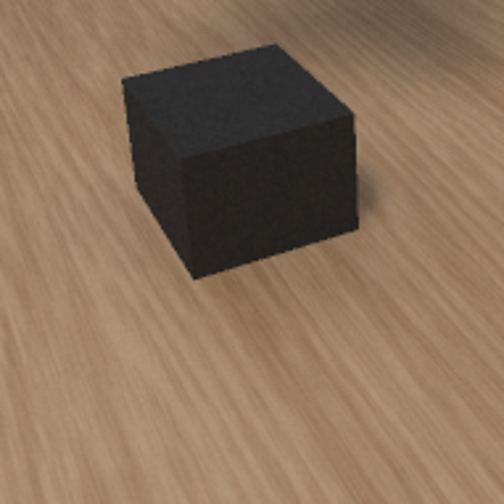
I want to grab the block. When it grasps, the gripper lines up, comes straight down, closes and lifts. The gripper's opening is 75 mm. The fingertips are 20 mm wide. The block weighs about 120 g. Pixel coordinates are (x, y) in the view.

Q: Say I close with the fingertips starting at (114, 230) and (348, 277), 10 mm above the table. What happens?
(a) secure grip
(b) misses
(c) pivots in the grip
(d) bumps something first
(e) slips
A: e
